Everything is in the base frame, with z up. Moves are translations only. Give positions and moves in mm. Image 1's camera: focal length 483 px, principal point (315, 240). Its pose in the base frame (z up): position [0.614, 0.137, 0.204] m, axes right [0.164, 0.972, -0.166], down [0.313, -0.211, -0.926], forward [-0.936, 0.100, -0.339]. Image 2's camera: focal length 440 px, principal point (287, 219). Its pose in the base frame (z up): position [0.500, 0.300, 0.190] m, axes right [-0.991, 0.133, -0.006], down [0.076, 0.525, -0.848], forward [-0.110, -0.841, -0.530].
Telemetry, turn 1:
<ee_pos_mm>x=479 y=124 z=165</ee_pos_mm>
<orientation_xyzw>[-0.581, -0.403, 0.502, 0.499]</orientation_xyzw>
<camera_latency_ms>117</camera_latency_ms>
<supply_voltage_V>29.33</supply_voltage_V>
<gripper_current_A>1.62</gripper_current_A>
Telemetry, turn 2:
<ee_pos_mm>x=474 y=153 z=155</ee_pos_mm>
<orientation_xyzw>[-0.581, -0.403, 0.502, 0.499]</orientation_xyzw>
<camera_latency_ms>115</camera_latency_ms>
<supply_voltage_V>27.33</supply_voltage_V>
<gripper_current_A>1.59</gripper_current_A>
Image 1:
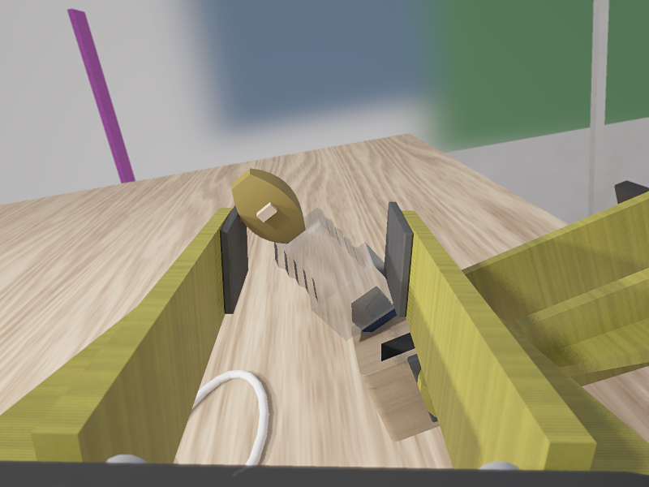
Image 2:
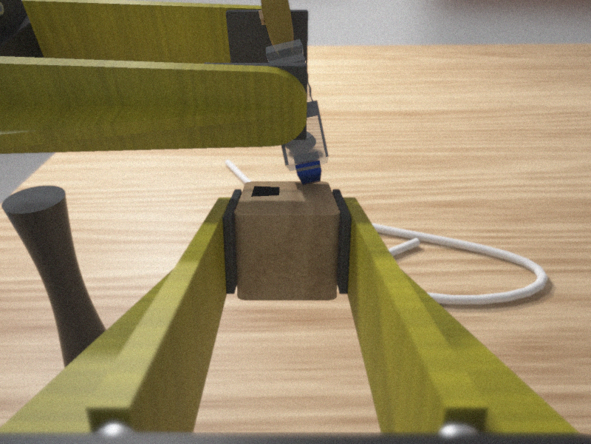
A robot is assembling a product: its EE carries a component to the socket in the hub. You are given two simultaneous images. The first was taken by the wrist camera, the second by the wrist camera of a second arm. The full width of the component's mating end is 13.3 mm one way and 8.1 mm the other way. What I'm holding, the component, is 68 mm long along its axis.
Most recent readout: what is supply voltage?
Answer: 27.33 V
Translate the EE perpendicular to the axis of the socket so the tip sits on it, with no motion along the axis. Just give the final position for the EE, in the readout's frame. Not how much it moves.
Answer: x=489 y=154 z=156
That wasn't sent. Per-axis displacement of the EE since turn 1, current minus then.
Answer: x=-5 y=29 z=-10
